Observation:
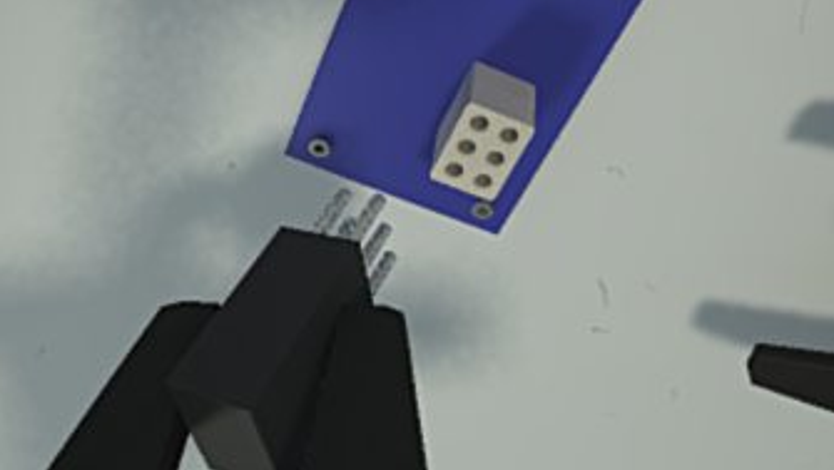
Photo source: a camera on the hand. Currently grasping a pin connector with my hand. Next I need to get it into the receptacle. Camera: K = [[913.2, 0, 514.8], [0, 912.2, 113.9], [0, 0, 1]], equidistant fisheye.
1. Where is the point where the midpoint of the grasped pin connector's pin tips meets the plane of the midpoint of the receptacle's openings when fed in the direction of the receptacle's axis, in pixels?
(391, 126)

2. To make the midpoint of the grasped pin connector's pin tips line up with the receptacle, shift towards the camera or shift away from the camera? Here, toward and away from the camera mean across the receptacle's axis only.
away

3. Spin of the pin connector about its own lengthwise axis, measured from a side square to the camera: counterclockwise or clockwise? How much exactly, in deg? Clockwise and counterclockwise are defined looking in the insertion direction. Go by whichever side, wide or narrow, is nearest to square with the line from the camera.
counterclockwise, 33°

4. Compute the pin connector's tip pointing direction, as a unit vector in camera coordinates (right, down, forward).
[0.30, -0.54, 0.79]

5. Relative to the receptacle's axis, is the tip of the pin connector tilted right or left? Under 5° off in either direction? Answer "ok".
right

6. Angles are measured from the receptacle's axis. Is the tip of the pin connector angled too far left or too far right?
Too far right

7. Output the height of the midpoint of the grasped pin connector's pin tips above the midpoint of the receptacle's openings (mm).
23 mm

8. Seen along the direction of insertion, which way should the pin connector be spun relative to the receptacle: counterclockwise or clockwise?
It should be spun clockwise.

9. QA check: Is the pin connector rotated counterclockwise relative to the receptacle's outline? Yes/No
Yes

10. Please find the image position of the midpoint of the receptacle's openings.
(481, 153)

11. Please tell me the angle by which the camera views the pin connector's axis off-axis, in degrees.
49°

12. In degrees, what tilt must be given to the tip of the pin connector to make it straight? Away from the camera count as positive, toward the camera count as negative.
+3°

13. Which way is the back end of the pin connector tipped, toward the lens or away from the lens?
Away from the lens

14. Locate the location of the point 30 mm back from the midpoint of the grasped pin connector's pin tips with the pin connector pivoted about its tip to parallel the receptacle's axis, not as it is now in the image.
(329, 397)

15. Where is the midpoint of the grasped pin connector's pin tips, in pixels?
(368, 225)
